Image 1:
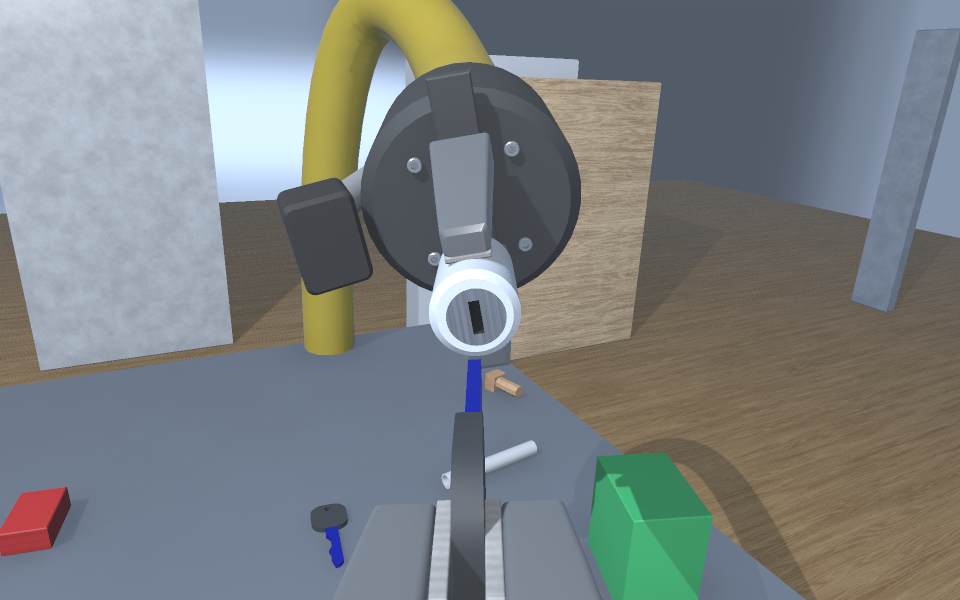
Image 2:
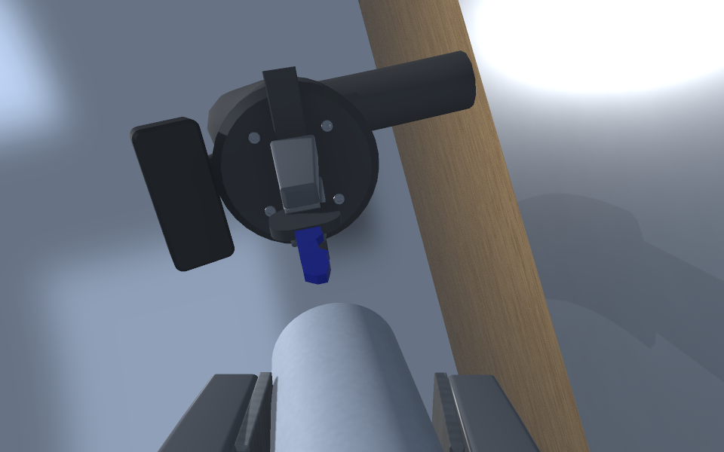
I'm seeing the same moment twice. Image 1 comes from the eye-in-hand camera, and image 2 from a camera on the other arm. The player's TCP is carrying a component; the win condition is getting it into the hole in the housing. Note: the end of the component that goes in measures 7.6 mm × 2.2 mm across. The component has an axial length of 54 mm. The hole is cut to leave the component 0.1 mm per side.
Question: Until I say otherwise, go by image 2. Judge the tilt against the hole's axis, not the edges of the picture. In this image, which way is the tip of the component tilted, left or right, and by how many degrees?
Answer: Right, 2 degrees
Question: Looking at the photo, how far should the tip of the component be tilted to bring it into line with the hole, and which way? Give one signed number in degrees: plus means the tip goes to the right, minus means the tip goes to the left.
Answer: -2°
